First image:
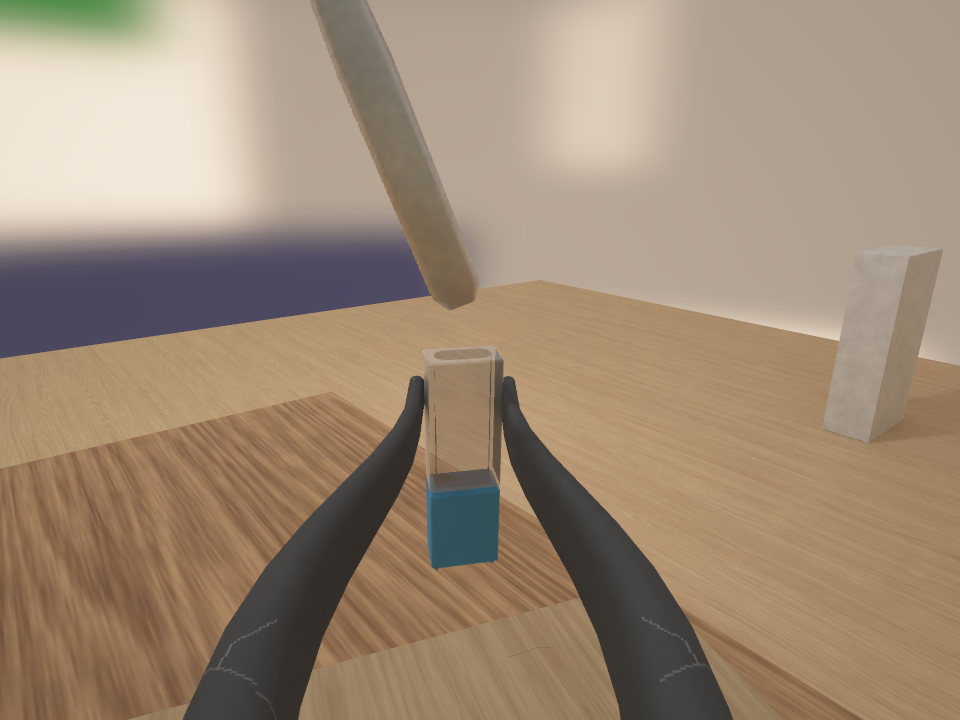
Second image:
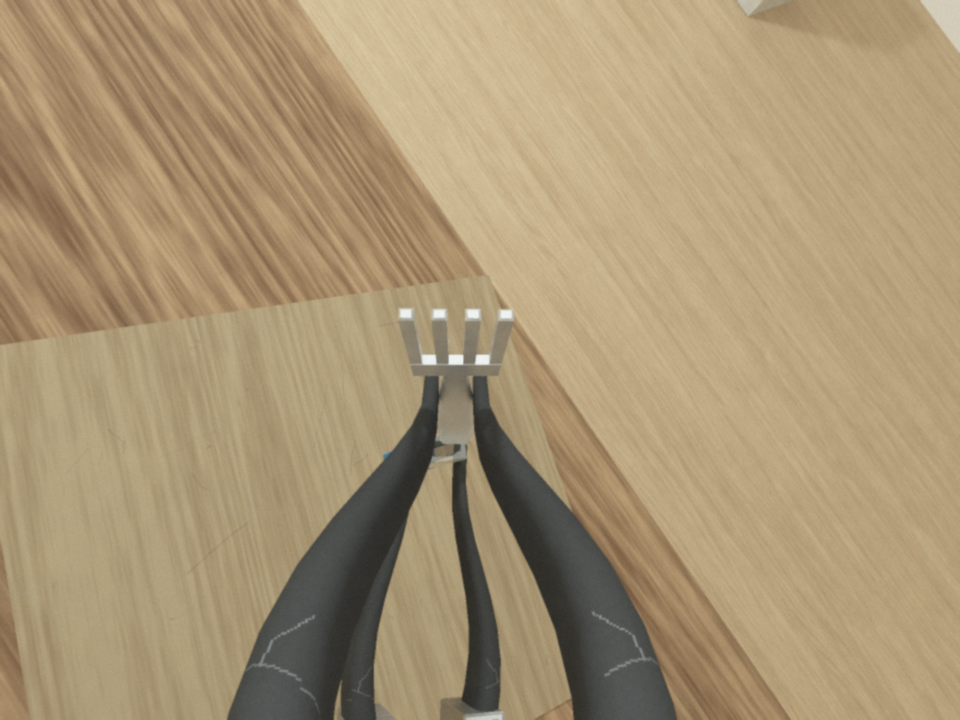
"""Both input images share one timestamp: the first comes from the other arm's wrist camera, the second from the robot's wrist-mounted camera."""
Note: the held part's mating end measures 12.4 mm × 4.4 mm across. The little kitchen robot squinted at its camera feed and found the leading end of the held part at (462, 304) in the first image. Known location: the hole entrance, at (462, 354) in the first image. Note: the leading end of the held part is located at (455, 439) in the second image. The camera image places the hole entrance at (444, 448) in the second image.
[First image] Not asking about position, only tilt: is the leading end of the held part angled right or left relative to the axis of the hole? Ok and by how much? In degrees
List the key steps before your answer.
Leading end at (462, 304)
50 mm back along its center line: (376, 94)
If it were straight, that would be at (462, 78)
The difference has a component of 86.4 px left
At about 4.71 px/mm, that's 86.4 / 4.71 = 18.3 mm
Its rear end leans asin(18.3 / 50) = 21° that way, so its leading end points right
=> right, 21°
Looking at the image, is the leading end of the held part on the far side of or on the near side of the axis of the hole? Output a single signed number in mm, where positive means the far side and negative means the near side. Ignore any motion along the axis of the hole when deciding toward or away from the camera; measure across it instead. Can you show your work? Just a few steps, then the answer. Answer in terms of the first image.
The first image: leading end at (462, 304), hole at (462, 354)
The second image: leading end at (455, 439), hole at (444, 448)
Let g be the gap along the axis, d the offset away from the first image's camera, and s the offset to the right in the first image
s ≈ -0.2 mm
In the first image it looks 12.1 mm out along the axis: 0.93 g + 0.36 d = 12.1
In the second image it looks -1.8 mm across the axis (down is positive): -0.92 d + 0.38 s = -1.8
Solving: g = 12.3 mm, d = 1.9 mm
=> 1.9
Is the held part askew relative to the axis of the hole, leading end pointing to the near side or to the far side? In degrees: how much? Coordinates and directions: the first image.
far side, 1°
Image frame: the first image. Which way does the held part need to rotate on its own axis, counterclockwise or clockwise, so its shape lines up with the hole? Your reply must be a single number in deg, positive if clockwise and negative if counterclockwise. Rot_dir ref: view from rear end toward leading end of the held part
-8
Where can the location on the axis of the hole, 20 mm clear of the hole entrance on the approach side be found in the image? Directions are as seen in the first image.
(463, 275)
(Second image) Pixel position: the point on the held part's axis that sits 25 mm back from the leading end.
(455, 430)
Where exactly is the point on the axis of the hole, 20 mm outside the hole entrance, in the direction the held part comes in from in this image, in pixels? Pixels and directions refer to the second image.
(463, 441)
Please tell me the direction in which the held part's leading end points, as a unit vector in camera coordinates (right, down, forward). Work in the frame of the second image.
[-0.04, 0.26, 0.96]
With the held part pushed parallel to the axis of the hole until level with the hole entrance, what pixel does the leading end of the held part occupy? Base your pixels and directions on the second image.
(444, 443)
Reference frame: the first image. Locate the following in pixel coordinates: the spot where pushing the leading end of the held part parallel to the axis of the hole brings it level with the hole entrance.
(461, 351)
